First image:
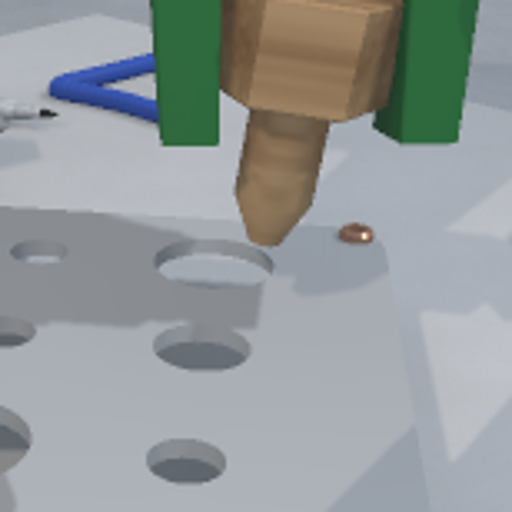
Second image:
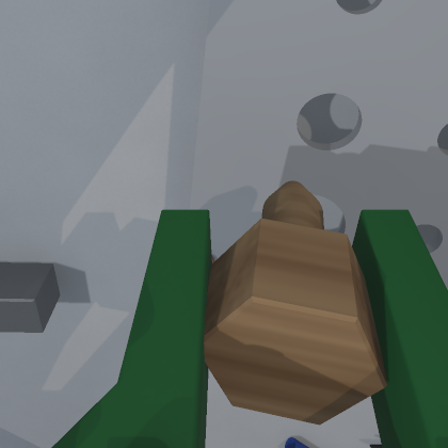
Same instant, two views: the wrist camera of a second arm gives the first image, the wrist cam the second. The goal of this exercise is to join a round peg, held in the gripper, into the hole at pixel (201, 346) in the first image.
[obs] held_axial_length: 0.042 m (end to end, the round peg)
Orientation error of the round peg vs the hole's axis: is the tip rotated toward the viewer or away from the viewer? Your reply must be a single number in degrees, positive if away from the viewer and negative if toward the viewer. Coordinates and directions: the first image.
-1
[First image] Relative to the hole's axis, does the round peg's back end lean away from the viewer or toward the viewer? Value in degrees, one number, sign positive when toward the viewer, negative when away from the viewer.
-1
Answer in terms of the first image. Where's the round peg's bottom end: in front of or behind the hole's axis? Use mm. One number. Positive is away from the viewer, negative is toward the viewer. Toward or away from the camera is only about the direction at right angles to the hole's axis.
10.7
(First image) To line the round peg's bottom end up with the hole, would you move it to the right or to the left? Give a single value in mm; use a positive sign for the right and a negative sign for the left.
-9.1
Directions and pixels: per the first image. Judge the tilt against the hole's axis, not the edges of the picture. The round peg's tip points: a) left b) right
a
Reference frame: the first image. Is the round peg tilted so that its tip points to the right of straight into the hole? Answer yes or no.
no
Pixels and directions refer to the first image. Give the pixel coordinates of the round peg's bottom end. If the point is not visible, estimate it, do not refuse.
(264, 240)
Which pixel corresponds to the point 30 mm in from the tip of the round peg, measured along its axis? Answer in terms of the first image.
(300, 63)
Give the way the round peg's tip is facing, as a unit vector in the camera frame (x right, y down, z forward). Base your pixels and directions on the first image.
[-0.11, 0.87, 0.48]
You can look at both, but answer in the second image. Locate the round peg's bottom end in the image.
(293, 190)
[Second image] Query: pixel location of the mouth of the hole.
(329, 122)
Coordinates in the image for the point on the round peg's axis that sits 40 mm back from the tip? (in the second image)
(289, 356)
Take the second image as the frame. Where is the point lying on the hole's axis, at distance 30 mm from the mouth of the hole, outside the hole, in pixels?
(356, 197)
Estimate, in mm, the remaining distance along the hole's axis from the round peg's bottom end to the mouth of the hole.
15.4 mm
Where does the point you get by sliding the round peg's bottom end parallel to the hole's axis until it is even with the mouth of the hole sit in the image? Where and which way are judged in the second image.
(287, 154)
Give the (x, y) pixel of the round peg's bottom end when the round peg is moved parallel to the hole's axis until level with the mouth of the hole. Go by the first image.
(257, 321)
